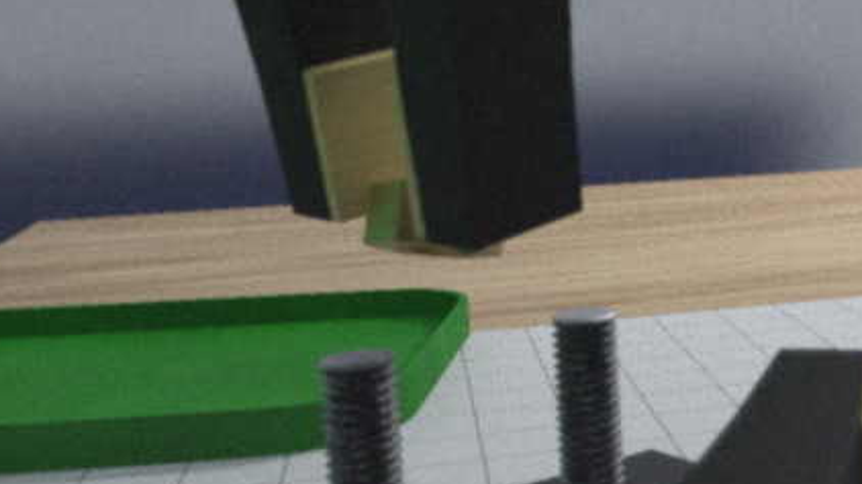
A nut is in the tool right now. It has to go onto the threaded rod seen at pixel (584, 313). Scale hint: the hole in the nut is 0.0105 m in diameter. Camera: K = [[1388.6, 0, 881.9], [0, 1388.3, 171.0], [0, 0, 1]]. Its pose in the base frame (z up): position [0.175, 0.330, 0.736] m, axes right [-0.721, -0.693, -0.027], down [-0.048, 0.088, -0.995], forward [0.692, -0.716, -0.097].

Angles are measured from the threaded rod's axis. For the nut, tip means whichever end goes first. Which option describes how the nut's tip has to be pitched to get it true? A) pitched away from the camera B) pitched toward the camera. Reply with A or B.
A
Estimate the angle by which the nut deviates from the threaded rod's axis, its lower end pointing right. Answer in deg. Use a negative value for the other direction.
-9
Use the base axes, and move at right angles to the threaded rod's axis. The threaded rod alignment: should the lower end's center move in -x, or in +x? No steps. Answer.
-x
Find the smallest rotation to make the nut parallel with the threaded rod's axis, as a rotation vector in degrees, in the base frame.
[-15, -8, 0]
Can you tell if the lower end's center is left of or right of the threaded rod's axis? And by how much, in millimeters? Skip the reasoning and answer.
20.6 mm left
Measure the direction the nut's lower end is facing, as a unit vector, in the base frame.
[-0.13, 0.25, -0.96]
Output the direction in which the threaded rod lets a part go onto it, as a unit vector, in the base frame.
[0.00, 0.00, -1.00]
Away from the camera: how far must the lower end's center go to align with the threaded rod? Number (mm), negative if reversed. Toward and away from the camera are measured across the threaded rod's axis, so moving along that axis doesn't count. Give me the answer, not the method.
9.5
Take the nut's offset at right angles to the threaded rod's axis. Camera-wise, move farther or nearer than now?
Farther
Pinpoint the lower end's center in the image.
(433, 251)
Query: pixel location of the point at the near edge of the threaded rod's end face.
(586, 319)
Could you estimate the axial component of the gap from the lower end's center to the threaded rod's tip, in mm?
12.1
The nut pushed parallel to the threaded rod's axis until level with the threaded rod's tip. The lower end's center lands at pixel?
(438, 337)
